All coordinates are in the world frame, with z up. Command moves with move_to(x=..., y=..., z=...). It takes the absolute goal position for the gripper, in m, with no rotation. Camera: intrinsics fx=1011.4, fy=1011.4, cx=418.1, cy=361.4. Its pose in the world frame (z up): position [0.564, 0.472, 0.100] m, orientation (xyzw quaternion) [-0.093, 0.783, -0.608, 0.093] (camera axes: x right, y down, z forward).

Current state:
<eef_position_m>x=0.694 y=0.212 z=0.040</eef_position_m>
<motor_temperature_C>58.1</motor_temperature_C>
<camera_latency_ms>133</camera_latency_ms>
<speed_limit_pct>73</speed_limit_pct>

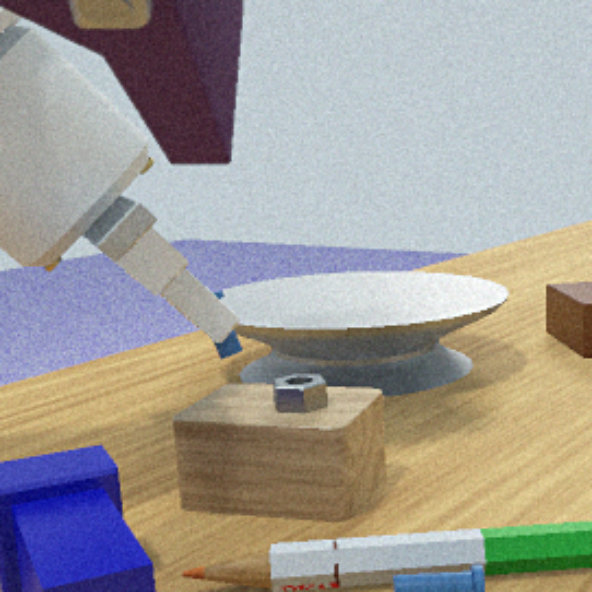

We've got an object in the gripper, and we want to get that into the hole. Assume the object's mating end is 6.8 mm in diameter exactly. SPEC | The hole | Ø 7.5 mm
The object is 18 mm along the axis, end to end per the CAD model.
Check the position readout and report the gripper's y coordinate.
0.212 m
